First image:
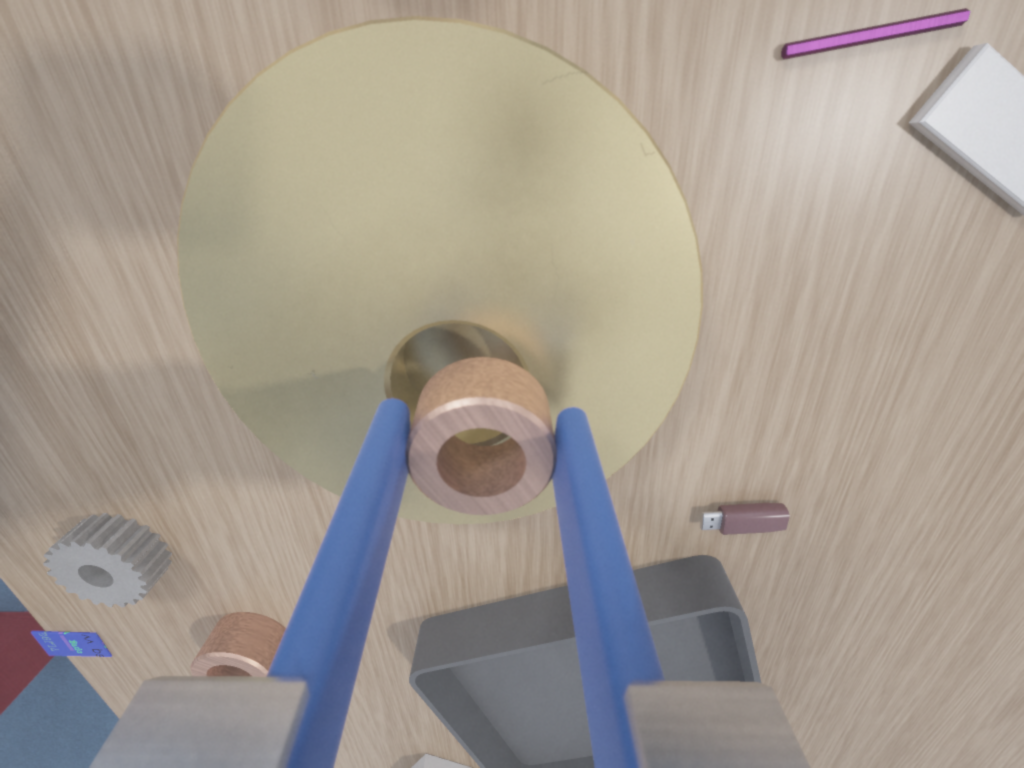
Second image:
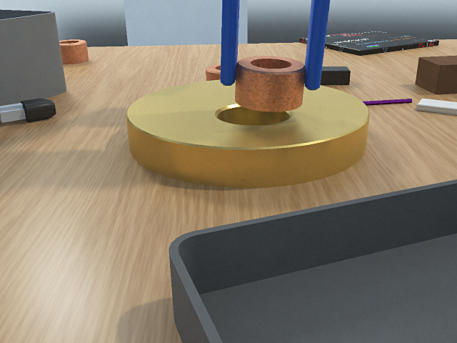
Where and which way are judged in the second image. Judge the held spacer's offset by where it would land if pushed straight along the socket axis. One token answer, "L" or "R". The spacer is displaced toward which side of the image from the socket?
R
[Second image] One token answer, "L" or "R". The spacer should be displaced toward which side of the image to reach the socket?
L
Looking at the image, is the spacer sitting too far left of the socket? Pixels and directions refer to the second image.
No
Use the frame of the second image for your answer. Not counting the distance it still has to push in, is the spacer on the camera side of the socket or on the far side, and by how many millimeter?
On the camera side, 2.9 mm.
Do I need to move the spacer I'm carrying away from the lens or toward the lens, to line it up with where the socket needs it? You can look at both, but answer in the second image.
I need to move it away from the lens.
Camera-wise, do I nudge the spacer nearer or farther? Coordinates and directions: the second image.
farther
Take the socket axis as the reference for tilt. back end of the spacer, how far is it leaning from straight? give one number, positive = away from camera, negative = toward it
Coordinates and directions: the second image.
-3°
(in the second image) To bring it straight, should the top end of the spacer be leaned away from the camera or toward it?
Lean it 3 degrees away from the camera.
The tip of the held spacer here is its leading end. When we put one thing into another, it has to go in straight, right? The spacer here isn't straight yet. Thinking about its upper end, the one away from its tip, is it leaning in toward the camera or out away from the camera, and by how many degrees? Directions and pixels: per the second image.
In toward the camera, 3 degrees.
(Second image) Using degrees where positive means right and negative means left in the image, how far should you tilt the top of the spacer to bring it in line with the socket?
-3°
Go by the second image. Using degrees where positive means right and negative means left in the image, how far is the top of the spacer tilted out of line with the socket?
3°
